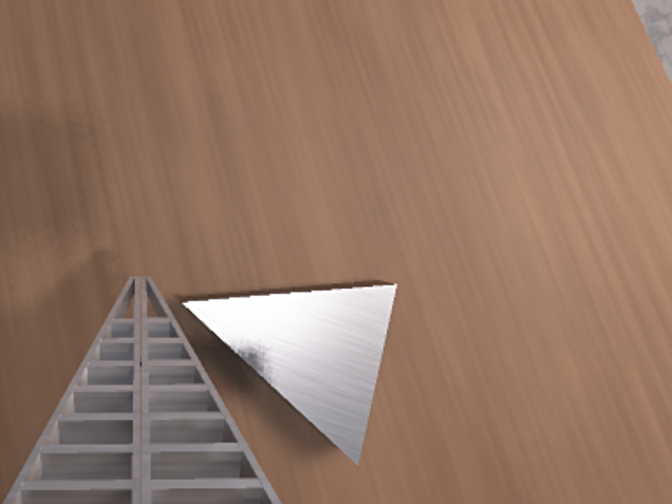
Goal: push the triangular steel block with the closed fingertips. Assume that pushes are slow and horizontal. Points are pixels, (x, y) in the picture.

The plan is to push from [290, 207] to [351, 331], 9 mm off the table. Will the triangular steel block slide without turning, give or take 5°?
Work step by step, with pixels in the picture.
In the picture, it goes mostly down.
The center of mass is at [305, 343].
The push's line passes right of the center of mass.
Pushing down, right of the center of mass, turns it clockwise.
Answer: No.
